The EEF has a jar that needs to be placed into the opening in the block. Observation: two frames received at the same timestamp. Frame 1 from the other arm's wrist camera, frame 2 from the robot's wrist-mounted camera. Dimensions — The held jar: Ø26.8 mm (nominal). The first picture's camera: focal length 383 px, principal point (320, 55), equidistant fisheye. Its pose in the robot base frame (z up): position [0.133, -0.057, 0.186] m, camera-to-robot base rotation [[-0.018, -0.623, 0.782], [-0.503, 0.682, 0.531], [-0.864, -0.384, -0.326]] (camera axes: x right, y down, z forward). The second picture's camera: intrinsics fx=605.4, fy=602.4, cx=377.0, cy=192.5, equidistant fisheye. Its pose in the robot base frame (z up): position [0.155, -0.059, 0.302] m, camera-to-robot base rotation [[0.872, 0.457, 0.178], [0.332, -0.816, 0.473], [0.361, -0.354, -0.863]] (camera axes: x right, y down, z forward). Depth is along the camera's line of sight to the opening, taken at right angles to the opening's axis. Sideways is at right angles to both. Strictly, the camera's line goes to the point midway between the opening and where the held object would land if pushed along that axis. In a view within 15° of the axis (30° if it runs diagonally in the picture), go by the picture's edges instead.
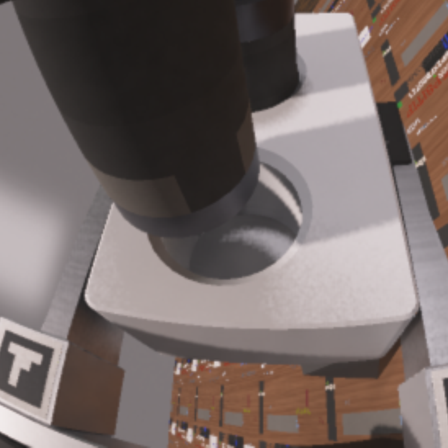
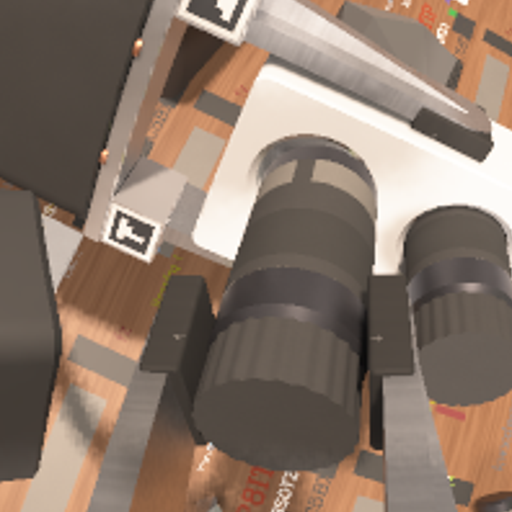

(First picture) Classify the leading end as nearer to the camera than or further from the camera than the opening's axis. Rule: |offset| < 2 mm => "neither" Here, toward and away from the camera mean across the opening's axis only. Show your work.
The first picture: leading end at (186, 177), opening at (226, 206)
The second picture: leading end at (319, 191), opening at (310, 190)
Let g be the gap along the axis, d the offset away from the first picture's camera, and s the offset to the right in the first picture
s ≈ -5.0 mm
In the first picture it looks 6.9 mm out along the axis: 0.58 g + 0.82 d + 0.05 s = 6.9
In the second picture it looks -0.4 mm out along the axis: 0.57 g - 0.19 d + 0.8 s = -0.4
Solving: g = 7.5 mm, d = 3.4 mm
Final answer: further
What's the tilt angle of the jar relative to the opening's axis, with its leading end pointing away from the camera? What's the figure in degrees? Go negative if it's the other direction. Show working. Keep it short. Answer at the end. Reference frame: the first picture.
If it were straight, the jar would be seen about 41° from end-on
It's seen about 41° from end-on
Its tail end leans 41 - 41 = 0°
Final answer: 0
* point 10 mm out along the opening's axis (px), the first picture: (215, 174)
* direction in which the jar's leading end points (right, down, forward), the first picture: [0.01, 0.83, 0.56]
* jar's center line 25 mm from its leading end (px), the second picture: (306, 261)
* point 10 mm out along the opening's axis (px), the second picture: (304, 214)
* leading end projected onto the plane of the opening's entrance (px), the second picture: (323, 174)
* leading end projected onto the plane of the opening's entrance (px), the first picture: (196, 201)
